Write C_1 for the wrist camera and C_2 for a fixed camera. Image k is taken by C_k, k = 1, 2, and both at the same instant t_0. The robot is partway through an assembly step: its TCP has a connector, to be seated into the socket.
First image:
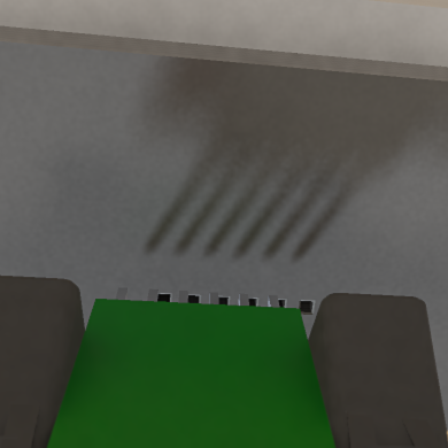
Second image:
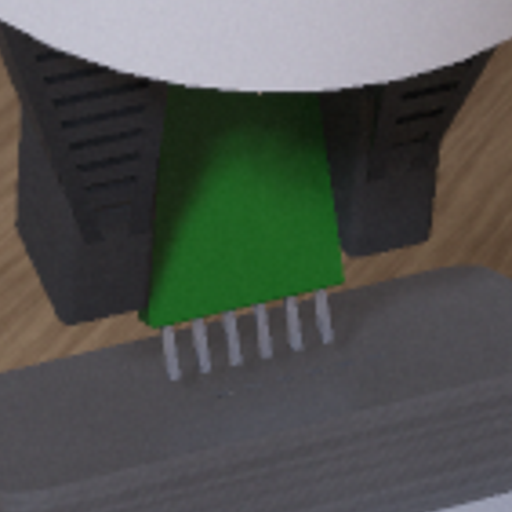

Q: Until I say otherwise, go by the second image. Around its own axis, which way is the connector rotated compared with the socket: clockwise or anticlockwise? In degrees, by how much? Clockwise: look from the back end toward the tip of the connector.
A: 0°

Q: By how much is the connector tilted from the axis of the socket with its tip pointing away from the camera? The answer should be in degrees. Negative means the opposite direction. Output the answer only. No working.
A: -1
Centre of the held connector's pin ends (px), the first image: (198, 295)
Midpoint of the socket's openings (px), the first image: (235, 304)
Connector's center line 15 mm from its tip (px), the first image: (196, 362)
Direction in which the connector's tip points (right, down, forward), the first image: [-0.10, -0.28, 0.95]
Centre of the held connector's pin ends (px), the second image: (250, 359)
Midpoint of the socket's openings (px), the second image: (300, 375)
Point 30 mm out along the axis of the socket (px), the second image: (262, 105)
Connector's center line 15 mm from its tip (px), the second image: (231, 225)
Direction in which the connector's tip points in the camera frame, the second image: [0.12, 0.98, 0.16]
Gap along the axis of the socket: 2.4 mm
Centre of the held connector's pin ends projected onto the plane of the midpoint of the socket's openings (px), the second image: (253, 381)
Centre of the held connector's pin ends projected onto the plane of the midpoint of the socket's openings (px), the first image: (198, 286)

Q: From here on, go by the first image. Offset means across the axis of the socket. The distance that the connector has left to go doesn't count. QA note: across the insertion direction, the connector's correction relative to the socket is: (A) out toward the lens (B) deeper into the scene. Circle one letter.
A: B

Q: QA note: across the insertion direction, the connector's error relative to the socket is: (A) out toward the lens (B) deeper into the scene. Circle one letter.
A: A

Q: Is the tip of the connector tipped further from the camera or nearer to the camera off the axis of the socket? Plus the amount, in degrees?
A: 1° further

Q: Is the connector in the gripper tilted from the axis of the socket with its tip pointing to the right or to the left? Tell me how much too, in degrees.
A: 0°
